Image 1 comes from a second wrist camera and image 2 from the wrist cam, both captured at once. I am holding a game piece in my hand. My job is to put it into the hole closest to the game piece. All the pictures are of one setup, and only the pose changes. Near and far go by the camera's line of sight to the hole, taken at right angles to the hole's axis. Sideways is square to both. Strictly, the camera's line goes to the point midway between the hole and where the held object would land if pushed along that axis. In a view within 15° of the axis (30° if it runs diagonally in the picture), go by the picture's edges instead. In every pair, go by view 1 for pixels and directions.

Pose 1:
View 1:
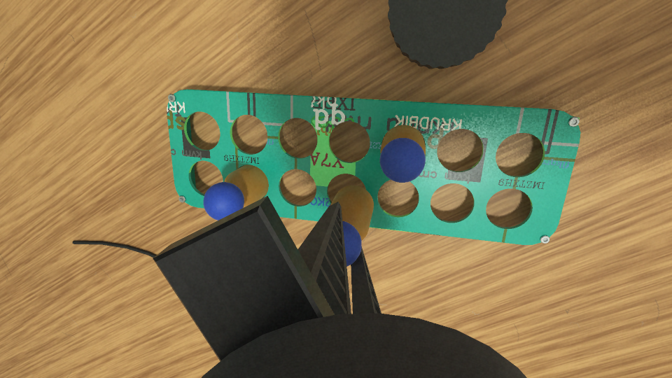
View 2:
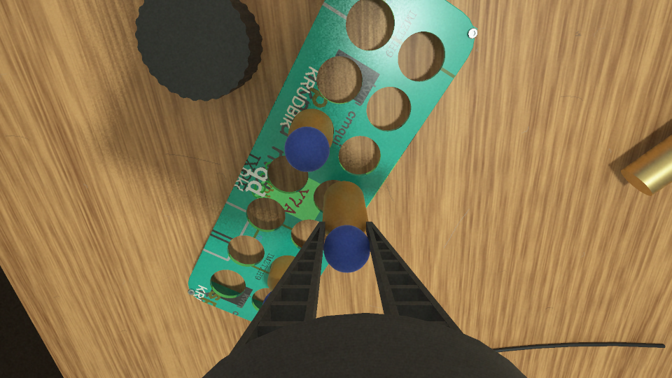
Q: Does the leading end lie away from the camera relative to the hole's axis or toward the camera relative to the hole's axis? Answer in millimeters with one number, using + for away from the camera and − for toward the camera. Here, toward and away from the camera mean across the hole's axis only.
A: 2
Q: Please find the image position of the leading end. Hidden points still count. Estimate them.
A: [353, 204]

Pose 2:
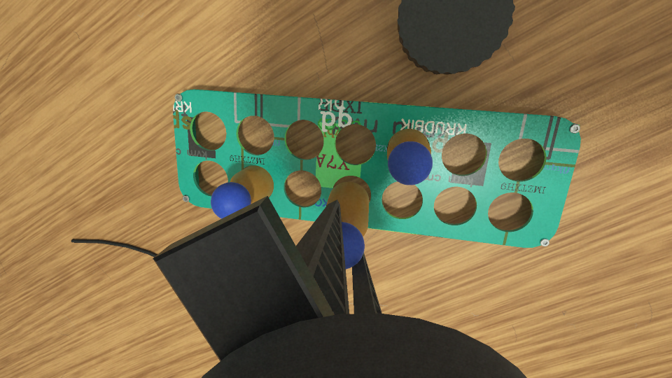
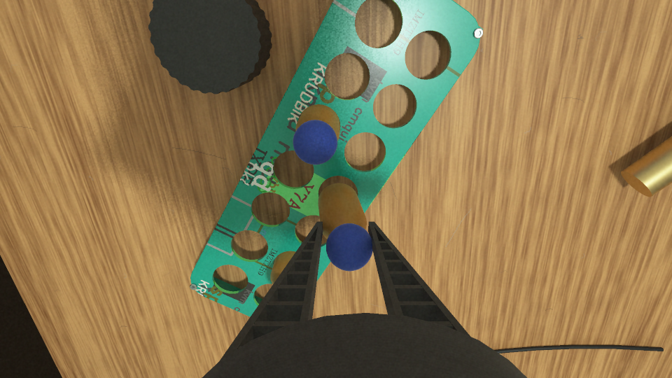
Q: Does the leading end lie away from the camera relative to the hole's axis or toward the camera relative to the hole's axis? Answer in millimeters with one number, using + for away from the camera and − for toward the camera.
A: 0
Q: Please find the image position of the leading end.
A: [348, 200]

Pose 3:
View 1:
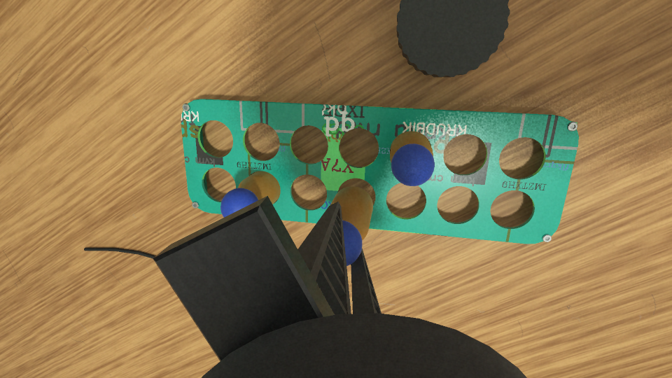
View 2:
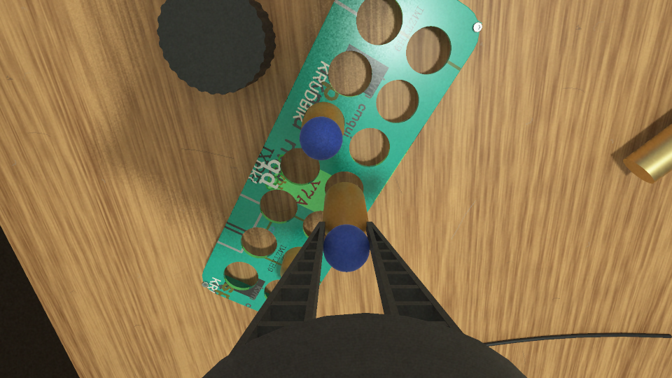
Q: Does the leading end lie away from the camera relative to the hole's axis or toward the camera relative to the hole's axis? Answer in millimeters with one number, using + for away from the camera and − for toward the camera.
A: 0
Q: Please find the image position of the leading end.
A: [353, 205]
